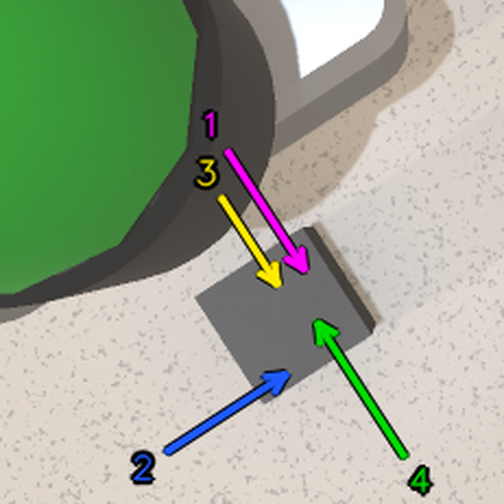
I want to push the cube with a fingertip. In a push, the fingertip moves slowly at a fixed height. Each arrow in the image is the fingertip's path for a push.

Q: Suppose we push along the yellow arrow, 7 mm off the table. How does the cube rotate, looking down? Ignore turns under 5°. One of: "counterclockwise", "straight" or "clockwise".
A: straight
